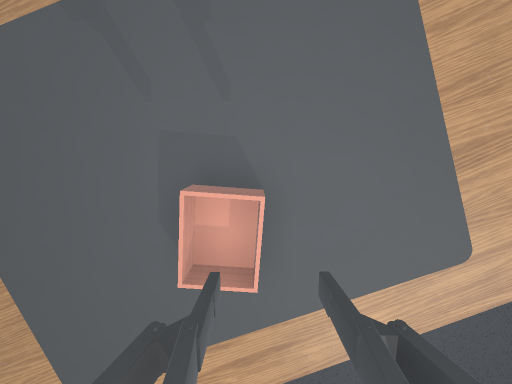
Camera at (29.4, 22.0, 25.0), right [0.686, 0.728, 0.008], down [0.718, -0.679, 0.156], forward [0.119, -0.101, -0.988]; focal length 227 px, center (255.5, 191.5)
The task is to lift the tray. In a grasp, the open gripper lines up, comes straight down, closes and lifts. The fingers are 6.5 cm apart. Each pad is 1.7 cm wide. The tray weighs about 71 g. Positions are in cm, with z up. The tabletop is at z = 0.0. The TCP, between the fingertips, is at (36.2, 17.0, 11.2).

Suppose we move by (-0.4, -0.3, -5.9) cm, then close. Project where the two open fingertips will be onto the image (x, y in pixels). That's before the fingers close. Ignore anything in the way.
(224, 247) and (294, 247)

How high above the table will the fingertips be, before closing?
5.2 cm

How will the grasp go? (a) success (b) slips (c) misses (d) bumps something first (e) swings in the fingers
c
